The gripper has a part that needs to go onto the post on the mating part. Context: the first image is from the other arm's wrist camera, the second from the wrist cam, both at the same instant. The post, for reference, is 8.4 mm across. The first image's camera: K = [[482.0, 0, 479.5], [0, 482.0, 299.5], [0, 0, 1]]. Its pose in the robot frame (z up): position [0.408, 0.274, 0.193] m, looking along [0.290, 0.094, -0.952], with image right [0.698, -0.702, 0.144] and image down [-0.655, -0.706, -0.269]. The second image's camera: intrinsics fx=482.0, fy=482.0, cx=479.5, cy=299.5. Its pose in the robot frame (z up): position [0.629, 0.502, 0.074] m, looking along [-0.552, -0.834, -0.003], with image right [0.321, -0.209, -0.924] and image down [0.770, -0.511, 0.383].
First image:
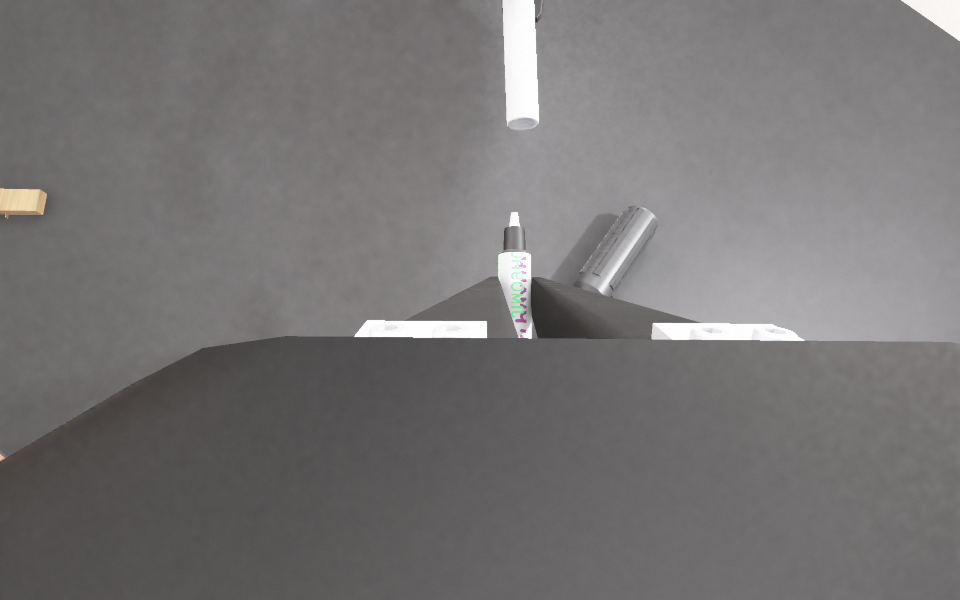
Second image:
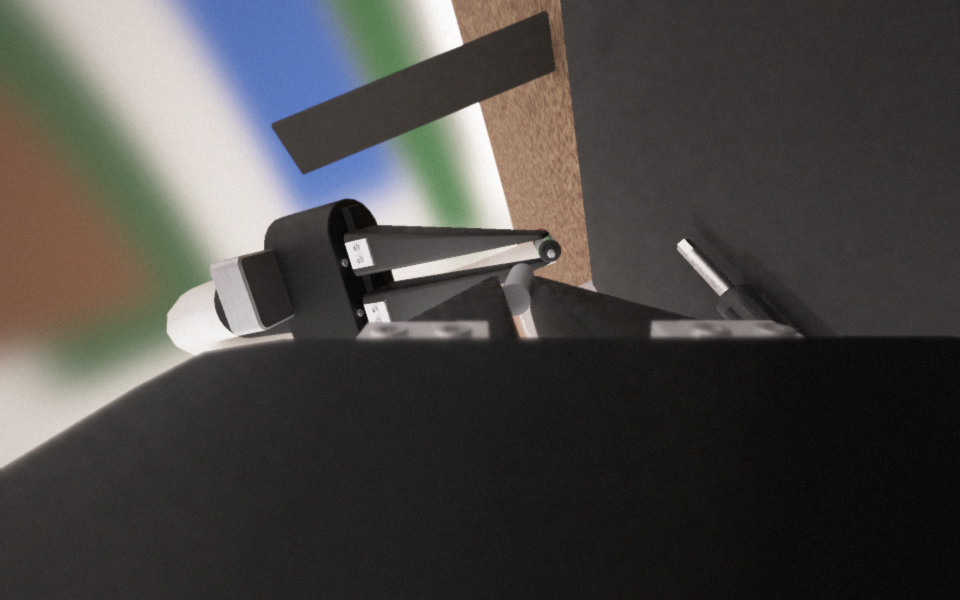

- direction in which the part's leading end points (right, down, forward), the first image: [0.03, 1.00, -0.06]
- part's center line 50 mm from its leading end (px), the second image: (515, 297)
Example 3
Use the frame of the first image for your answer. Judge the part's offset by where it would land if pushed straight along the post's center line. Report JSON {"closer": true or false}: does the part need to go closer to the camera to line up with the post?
{"closer": false}
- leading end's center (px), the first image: (522, 124)
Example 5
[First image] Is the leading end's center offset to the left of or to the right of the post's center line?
right
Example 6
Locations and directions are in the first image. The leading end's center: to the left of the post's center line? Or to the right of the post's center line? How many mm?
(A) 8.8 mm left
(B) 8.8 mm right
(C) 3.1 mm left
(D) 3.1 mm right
D
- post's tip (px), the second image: (552, 255)
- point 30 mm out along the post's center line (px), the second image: (558, 264)
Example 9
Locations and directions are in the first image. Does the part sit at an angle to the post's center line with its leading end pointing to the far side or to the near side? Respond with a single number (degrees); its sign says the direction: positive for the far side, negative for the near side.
4
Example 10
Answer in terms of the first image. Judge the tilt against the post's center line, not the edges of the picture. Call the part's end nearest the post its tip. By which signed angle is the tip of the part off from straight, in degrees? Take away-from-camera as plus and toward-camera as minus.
+4°
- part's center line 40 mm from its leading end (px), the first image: (518, 13)
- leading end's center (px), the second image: (522, 275)
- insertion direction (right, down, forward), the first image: [-0.01, 0.99, -0.13]
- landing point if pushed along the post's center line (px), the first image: (523, 197)
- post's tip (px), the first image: (514, 213)
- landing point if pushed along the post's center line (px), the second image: (520, 266)
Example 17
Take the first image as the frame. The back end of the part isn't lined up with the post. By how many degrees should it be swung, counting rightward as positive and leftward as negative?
+2°
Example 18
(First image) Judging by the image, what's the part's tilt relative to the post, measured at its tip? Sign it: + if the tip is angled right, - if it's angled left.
2°
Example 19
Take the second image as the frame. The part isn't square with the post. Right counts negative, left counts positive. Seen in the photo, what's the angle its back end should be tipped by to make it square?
-5°
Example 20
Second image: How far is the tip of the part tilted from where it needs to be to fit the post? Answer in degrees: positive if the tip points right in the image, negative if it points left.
+5°
